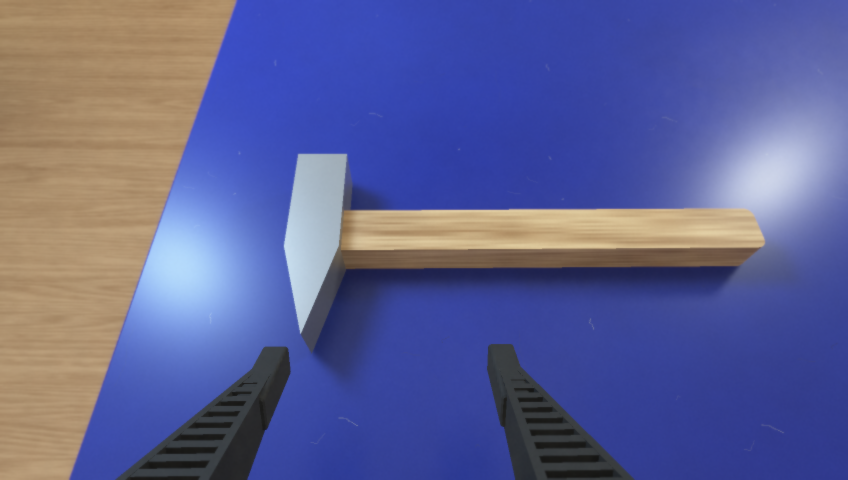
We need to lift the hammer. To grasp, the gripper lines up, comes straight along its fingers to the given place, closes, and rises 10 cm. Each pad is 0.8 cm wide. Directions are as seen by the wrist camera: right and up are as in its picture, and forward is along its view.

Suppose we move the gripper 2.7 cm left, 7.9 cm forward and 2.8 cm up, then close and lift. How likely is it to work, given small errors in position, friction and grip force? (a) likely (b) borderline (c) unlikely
b

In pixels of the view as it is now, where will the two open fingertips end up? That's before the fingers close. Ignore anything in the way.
(278, 266) and (414, 265)

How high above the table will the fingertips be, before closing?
2.1 cm
